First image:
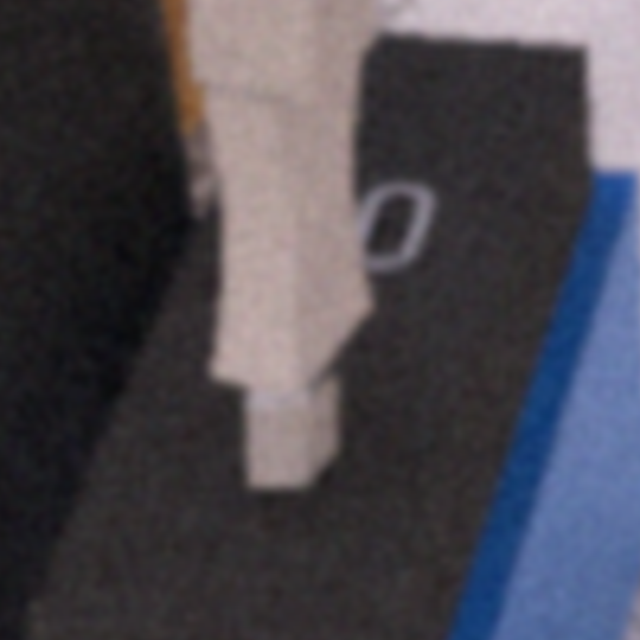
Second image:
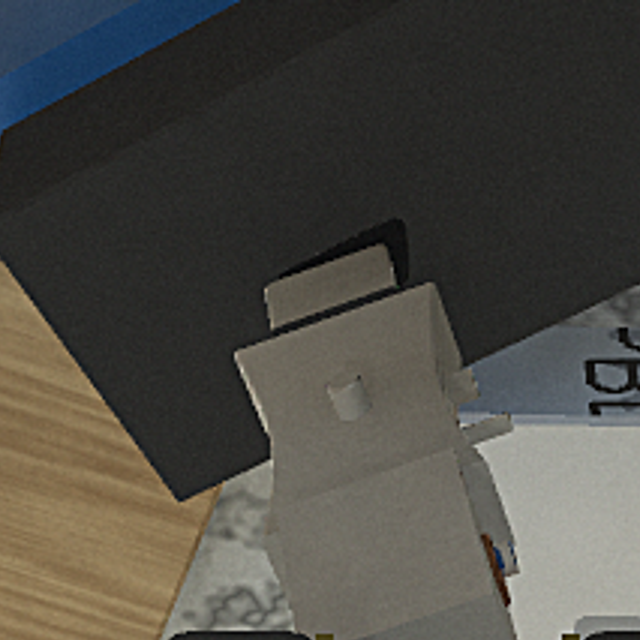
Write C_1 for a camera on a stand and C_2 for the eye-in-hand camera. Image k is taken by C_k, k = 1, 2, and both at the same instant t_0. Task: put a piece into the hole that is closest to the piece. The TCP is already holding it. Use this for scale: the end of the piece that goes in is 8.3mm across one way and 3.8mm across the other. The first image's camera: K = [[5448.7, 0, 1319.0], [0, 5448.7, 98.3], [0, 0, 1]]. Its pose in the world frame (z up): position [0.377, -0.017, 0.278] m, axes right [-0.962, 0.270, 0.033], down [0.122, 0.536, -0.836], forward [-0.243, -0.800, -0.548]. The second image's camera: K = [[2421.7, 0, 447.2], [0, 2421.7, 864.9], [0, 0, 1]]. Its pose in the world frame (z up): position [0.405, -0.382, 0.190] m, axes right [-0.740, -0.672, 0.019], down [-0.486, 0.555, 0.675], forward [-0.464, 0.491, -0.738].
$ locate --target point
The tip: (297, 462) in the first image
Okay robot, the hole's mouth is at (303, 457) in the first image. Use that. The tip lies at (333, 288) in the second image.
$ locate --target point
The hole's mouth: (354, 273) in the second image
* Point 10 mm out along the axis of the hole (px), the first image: (293, 339)
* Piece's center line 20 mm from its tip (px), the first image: (289, 204)
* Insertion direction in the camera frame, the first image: [-0.03, 0.84, 0.55]
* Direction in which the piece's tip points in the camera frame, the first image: [-0.05, 0.90, 0.44]
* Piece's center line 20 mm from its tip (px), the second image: (367, 444)
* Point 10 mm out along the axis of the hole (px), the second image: (352, 354)
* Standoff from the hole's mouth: 0.7 mm
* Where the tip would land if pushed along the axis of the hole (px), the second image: (333, 283)
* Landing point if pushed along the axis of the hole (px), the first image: (298, 470)
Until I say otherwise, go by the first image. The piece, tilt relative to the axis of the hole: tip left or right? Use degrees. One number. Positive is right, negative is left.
-3
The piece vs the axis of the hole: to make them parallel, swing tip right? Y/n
Yes
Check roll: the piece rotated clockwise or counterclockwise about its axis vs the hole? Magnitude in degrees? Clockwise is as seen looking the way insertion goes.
11° clockwise
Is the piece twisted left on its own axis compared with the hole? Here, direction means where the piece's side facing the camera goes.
Yes
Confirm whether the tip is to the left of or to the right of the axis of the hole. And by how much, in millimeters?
0.4 mm left
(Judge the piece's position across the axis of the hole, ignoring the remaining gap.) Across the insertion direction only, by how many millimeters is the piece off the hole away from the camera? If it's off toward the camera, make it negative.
-1.4 mm
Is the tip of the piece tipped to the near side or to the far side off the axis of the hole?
Near side
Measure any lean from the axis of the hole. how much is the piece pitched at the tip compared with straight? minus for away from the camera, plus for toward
+7°
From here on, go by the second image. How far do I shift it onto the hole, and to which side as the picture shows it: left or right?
1.3 mm to the right
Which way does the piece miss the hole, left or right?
left
